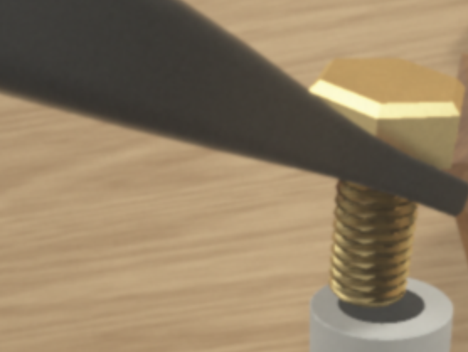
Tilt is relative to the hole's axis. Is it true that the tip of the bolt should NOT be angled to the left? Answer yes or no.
yes
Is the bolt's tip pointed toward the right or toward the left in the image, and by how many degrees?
Toward the left, 5°
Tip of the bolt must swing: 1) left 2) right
2
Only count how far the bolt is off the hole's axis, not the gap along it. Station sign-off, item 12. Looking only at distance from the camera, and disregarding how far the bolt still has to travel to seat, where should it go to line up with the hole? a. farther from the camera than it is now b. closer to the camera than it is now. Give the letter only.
b
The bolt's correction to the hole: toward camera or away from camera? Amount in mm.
Toward camera, 4.6 mm.
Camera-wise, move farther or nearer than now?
Nearer
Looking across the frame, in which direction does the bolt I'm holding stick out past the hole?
To the left.
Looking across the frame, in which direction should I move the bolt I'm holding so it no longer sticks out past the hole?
To the right.
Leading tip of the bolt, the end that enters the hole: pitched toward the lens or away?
Away
